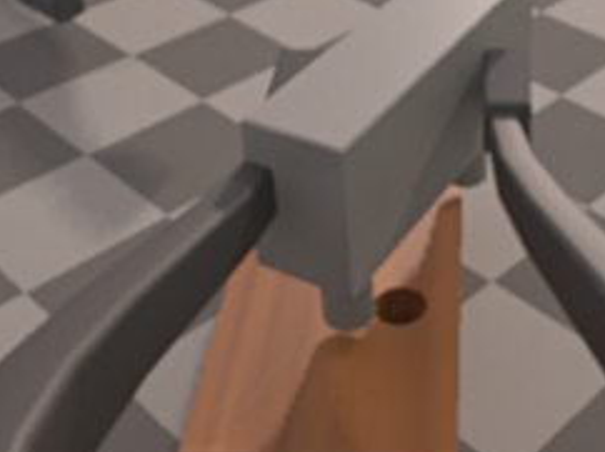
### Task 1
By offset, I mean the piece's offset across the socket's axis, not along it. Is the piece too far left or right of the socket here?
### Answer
right

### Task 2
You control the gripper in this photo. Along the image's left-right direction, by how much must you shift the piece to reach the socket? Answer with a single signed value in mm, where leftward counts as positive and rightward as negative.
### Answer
+0.9 mm

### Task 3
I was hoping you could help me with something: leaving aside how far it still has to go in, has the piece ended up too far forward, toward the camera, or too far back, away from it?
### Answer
forward

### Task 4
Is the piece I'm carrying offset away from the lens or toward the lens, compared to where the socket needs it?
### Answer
It's offset toward the lens.

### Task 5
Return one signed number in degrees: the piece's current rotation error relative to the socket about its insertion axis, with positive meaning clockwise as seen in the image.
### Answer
26.9

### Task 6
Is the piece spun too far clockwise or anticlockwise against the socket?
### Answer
clockwise

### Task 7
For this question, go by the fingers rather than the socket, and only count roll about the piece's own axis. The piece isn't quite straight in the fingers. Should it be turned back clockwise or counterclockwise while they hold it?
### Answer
It should be turned back counterclockwise, 26.9 degrees.
